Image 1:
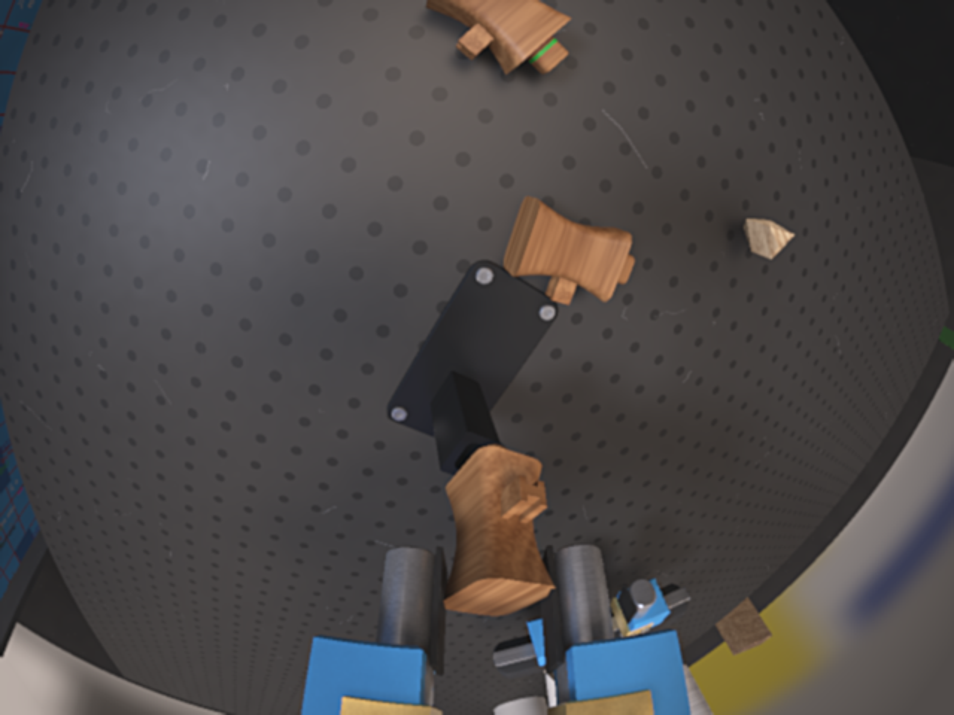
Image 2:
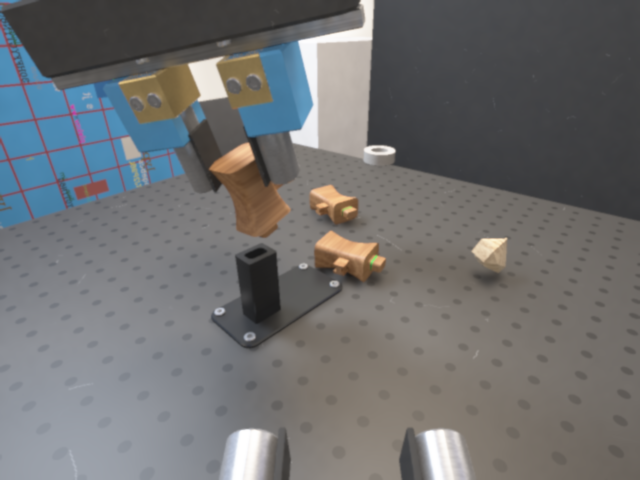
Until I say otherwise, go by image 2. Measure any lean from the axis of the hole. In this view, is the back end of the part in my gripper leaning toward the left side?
Yes
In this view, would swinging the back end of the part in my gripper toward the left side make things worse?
Yes
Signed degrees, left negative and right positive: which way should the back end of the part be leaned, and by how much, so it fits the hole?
+14°
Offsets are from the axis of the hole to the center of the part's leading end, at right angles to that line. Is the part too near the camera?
No
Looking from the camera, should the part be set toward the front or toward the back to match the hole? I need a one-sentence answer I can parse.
It should be set toward the front.
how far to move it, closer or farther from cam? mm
closer, 5.5 mm
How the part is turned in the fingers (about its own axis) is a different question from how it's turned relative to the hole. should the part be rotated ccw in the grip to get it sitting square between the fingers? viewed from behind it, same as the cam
yes
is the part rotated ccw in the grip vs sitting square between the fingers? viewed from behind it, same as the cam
no
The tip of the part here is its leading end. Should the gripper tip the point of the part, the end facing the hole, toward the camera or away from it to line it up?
Toward the camera
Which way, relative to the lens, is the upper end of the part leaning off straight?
Toward the lens
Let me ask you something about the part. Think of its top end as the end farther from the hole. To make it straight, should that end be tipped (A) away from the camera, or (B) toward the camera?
A
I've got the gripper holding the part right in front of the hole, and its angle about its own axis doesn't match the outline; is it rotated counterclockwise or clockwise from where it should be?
It's rotated 5° counterclockwise from where it should be.
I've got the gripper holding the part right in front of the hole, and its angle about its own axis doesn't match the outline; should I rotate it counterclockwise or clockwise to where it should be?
Rotate it 5° clockwise.
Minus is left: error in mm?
7.6 mm
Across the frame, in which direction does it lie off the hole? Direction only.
right
